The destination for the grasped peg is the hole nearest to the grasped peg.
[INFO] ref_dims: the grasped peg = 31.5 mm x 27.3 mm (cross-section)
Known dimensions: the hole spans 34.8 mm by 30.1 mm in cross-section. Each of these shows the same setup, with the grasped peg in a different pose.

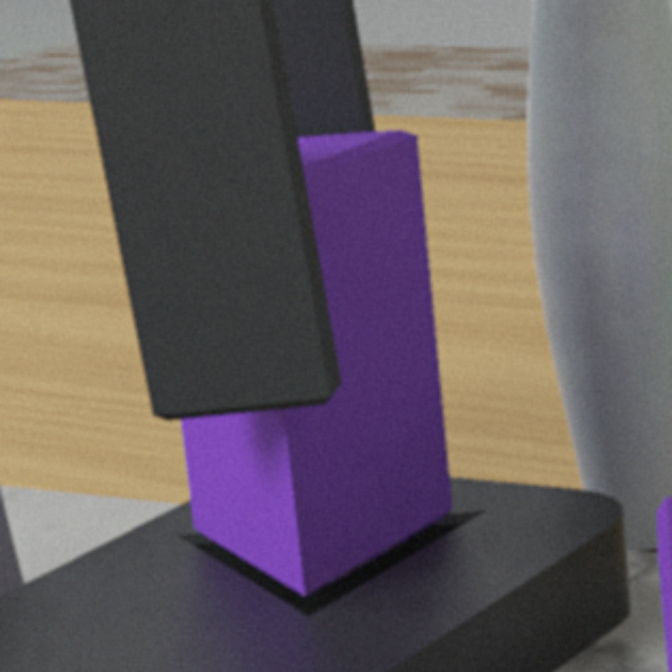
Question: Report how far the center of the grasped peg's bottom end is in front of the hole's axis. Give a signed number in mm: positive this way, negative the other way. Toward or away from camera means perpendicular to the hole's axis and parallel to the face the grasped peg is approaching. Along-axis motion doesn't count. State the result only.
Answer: +0.4

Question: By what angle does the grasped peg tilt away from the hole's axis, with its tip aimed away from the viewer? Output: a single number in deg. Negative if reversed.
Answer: 0
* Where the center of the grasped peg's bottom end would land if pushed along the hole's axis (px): [318, 553]

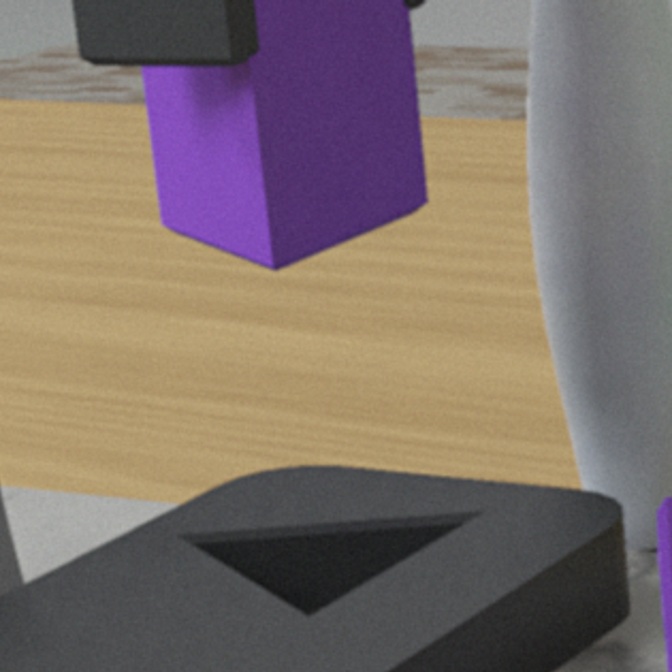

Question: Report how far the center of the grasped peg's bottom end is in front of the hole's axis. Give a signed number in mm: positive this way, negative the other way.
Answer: 0.0

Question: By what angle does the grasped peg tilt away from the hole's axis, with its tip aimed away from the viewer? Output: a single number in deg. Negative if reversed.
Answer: 0
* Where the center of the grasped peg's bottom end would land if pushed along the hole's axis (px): [324, 552]

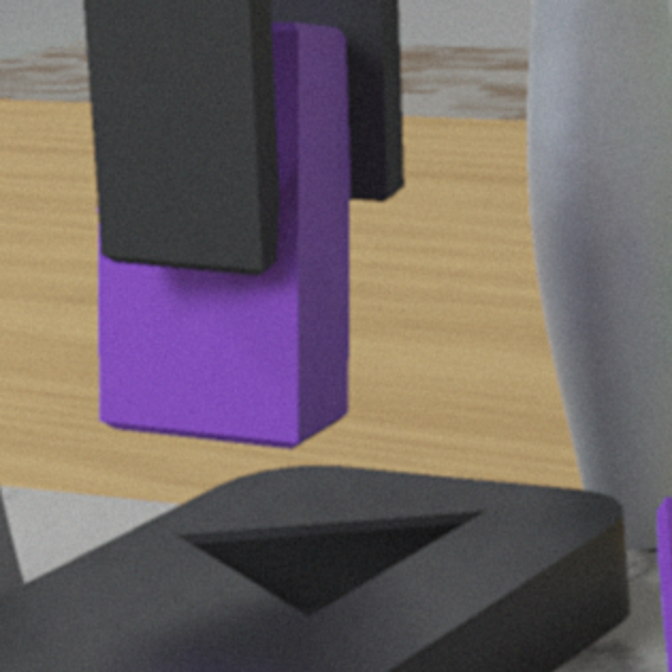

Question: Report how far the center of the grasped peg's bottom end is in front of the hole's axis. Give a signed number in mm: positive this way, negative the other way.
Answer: -5.0

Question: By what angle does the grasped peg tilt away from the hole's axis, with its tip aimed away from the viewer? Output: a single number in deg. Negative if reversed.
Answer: -9
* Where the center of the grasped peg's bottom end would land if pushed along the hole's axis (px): [262, 546]

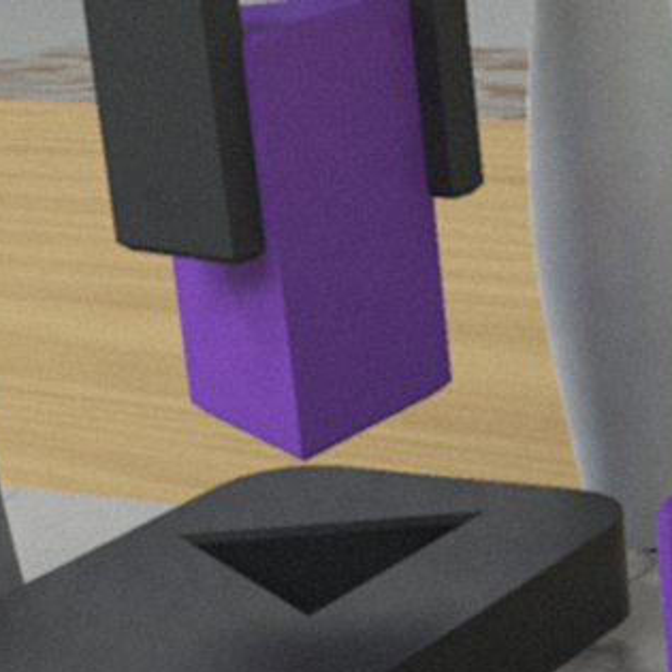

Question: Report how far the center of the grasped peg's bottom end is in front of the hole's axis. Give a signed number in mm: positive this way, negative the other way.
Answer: +0.3

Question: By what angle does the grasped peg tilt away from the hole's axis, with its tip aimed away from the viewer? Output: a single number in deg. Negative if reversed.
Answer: 0
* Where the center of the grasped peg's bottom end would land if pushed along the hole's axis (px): [330, 552]

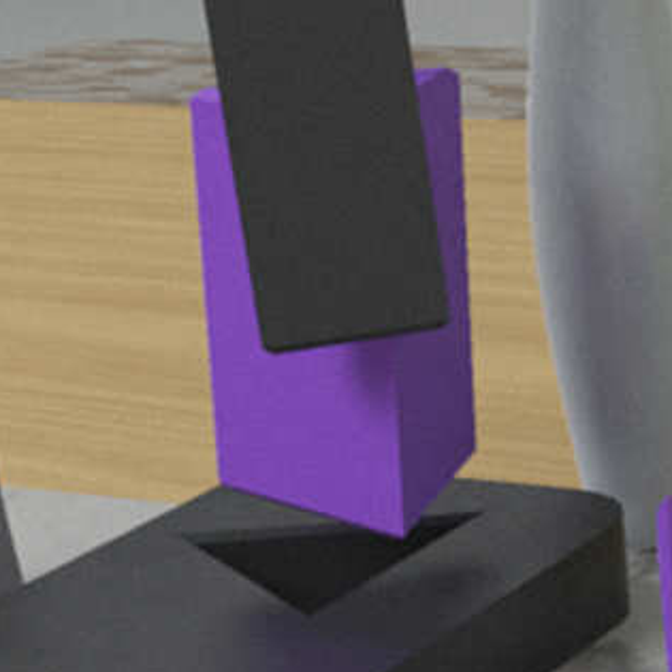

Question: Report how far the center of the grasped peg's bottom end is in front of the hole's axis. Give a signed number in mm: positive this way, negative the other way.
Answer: +3.9

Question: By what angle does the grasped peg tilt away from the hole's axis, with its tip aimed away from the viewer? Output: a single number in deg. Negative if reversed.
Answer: +1
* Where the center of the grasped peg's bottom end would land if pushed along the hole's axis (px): [373, 557]

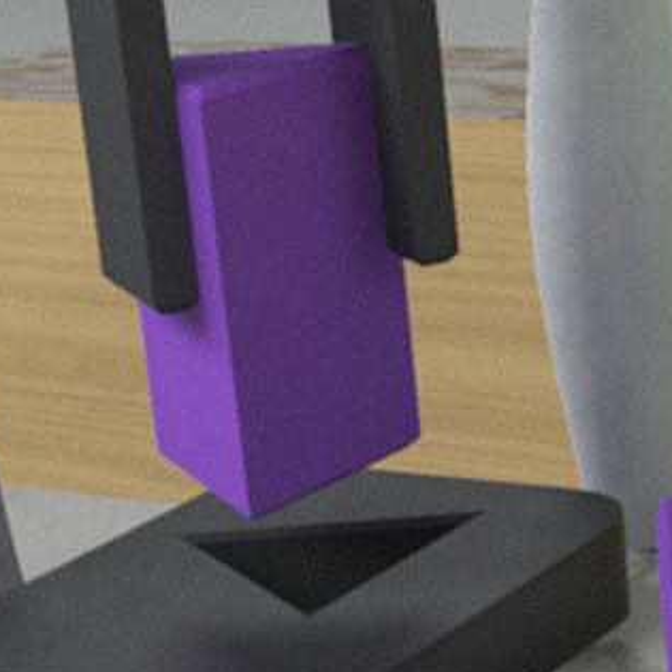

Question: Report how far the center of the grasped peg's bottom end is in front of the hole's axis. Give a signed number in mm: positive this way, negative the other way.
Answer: +6.4

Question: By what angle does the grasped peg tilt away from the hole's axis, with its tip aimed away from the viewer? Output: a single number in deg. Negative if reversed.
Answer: 0
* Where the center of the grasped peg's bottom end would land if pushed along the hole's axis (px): [289, 574]

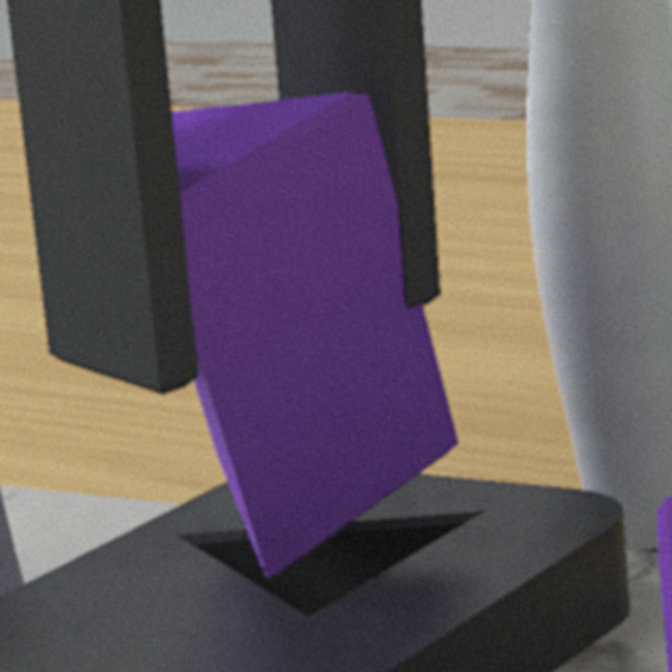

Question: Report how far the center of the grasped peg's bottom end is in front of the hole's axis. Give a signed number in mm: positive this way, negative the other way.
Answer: -3.0

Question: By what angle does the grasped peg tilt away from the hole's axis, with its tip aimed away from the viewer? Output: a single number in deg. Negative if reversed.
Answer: +12
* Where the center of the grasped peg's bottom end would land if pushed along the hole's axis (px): [321, 544]

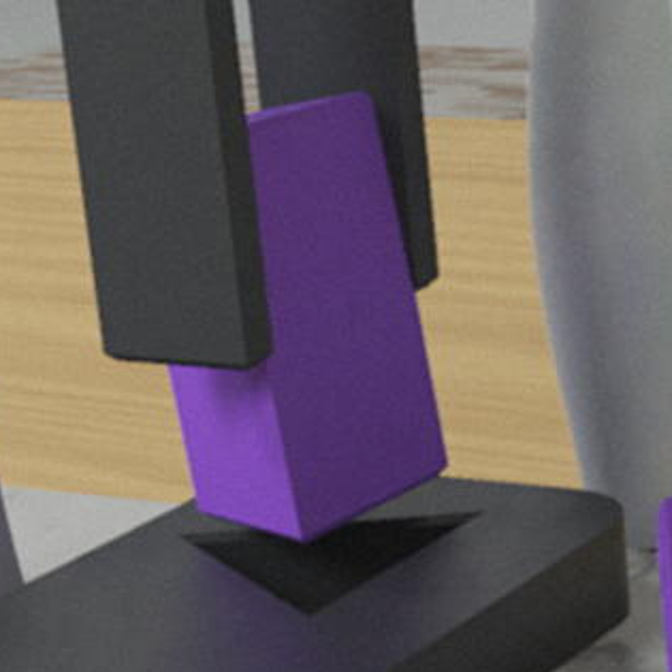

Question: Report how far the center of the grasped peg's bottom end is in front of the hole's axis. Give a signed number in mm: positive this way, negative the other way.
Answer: -5.7

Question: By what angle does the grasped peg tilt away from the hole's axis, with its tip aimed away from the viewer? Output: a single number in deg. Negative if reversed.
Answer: -6
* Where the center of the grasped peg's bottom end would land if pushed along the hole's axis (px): [320, 537]
